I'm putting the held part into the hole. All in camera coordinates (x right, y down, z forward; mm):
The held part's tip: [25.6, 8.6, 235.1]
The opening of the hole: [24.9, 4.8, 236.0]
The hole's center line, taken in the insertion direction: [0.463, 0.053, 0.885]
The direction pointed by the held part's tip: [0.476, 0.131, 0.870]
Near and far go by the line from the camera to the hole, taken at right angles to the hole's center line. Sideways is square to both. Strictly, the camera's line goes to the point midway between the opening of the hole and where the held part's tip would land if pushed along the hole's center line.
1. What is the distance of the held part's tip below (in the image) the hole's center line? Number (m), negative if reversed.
0.0038
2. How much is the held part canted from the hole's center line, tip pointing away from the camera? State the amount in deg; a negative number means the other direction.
-1
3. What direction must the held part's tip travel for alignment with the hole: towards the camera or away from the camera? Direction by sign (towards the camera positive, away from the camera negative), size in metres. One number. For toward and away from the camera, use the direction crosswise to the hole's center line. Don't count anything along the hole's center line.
-0.0012
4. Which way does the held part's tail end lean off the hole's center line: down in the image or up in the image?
Up
